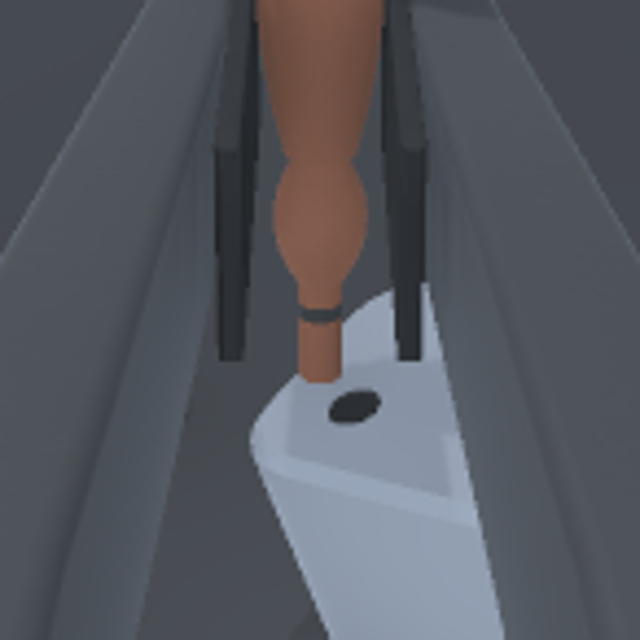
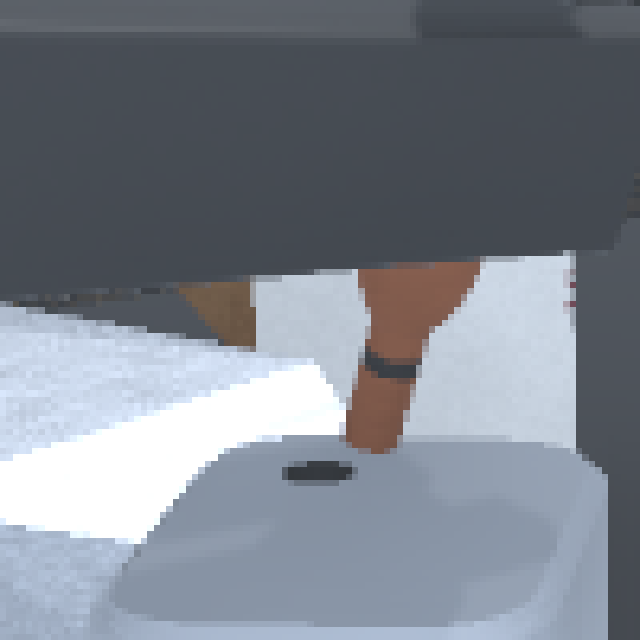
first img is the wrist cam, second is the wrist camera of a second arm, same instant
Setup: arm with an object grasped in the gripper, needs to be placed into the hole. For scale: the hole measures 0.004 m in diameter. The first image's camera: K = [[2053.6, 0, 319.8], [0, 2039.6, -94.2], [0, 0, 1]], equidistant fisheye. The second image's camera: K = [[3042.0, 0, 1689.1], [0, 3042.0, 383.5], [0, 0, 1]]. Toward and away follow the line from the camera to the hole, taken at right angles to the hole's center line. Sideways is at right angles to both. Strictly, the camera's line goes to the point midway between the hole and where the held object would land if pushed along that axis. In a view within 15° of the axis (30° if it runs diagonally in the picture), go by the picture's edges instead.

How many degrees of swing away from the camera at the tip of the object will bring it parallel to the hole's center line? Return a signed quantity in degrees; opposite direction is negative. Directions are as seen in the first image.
4
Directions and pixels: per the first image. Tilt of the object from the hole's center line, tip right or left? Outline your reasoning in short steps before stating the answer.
Tip at (320, 373)
30 mm back along its center line: (320, 26)
If it were straight, that would be at (203, 62)
The difference has a component of 122.8 px right
At about 13.51 px/mm, that's 122.8 / 13.51 = 9.1 mm
Its rear end leans asin(9.1 / 30) = 18° that way, so its tip points left
So: left
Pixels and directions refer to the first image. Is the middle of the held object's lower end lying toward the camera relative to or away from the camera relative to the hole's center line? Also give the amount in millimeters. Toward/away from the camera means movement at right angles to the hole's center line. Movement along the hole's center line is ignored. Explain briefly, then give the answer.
The first image: tip at (320, 373), hole at (354, 407)
The second image: tip at (369, 439), hole at (318, 472)
Let g be the gap along the axis, d the offset away from the first image's camera, and s the offset to the right in the first image
s ≈ -1.6 mm
In the first image it looks 3.5 mm out along the axis: 0.8 g + 0.6 d = 3.5
In the second image it looks 3.0 mm across the axis (right is positive): 0.8 d + 0.6 s = 3.0
Solving: g = 0.7 mm, d = 4.9 mm
So: away, 4.9 mm
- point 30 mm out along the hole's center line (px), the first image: (237, 91)
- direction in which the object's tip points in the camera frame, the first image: [0.00, 0.96, 0.29]
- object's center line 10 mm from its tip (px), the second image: (406, 305)
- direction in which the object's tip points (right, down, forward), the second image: [-0.39, 0.85, 0.35]
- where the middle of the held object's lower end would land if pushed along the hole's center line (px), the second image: (369, 449)
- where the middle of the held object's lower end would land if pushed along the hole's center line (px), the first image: (322, 379)
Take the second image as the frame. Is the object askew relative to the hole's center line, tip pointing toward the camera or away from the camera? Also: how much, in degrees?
away, 12°
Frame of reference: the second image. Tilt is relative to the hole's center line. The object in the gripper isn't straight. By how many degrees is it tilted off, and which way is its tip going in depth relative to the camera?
12°, tip away from the camera
